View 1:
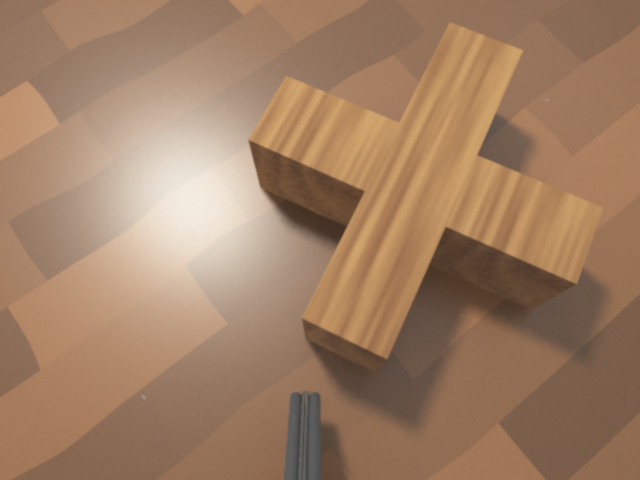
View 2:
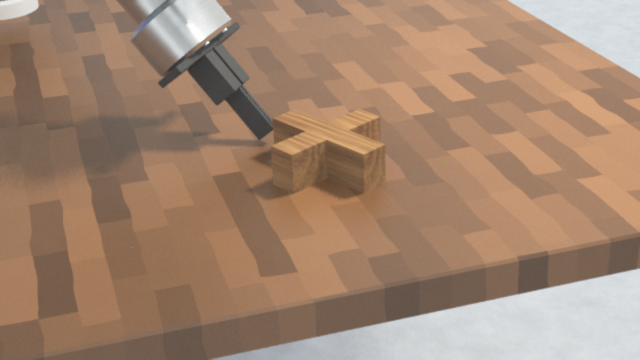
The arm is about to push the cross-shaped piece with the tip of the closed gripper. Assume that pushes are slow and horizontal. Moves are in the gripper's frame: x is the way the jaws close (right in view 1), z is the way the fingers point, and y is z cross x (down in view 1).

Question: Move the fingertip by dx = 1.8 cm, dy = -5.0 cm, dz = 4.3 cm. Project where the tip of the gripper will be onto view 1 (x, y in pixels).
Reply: (364, 200)

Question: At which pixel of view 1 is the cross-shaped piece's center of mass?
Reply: (412, 196)

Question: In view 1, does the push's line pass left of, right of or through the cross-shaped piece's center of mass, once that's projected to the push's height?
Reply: Left of it

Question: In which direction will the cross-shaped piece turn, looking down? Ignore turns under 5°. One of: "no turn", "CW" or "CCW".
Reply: CW
